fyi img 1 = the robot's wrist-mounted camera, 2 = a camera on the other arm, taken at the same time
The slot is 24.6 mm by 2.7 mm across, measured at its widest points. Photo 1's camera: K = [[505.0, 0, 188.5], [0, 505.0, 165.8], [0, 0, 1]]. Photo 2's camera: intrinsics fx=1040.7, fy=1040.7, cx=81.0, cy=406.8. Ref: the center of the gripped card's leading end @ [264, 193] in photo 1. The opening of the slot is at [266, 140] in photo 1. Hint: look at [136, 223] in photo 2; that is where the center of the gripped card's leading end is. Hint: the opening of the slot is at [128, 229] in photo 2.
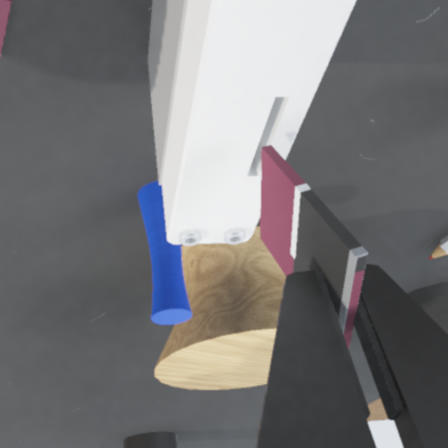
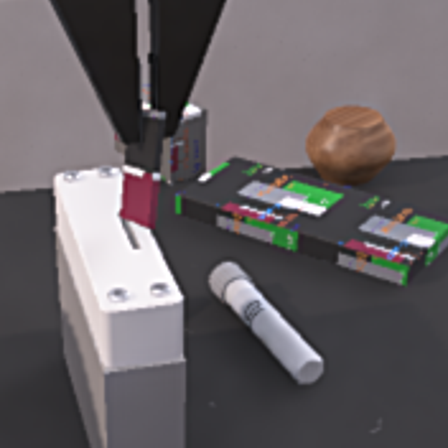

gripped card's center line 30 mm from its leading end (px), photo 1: [345, 299]
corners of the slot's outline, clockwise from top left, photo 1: [275, 96], [289, 96], [258, 176], [246, 176]
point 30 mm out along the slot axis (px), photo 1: [302, 276]
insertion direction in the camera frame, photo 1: [-0.11, -0.79, 0.60]
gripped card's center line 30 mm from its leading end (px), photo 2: [146, 117]
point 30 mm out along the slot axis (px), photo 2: [126, 136]
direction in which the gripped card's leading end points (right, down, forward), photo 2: [-0.08, 0.95, 0.30]
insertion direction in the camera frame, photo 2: [0.05, 0.79, 0.61]
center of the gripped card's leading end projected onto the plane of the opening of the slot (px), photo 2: [137, 243]
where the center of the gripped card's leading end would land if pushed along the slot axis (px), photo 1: [258, 167]
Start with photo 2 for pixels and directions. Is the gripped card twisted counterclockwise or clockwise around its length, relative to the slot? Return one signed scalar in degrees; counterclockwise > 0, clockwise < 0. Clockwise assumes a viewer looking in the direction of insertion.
7
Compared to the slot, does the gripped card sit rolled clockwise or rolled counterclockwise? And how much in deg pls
counterclockwise, 7°
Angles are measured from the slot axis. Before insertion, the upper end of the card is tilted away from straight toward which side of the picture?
Right
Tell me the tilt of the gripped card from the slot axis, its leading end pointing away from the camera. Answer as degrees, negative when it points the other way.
-21
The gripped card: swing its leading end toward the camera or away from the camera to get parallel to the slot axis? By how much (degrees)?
away, 21°
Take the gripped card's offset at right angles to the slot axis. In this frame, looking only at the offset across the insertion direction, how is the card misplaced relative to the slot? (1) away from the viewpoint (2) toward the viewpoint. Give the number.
2
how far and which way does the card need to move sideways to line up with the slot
2.4 mm left
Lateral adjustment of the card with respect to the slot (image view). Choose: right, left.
Left
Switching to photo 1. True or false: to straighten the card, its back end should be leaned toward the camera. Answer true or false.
false
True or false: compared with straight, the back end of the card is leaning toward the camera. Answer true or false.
true
